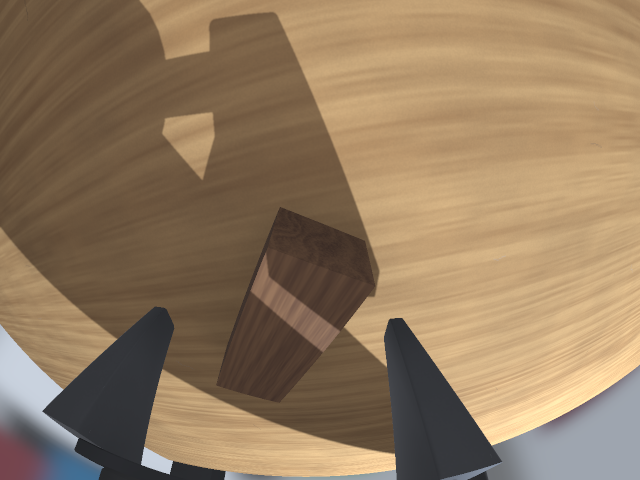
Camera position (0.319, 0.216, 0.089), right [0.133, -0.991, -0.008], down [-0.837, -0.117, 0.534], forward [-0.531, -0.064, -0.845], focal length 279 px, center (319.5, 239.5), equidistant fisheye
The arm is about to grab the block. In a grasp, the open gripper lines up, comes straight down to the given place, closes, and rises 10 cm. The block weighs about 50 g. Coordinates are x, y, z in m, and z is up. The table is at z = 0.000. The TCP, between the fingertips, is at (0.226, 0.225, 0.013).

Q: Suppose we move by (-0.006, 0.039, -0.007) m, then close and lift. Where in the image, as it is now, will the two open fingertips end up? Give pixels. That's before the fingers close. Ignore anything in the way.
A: (117, 301) and (295, 318)

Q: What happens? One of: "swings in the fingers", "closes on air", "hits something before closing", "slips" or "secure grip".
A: hits something before closing

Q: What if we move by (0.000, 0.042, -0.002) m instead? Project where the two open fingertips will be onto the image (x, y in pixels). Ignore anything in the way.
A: (105, 297) and (289, 316)

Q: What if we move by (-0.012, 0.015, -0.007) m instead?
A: (155, 317) and (345, 331)
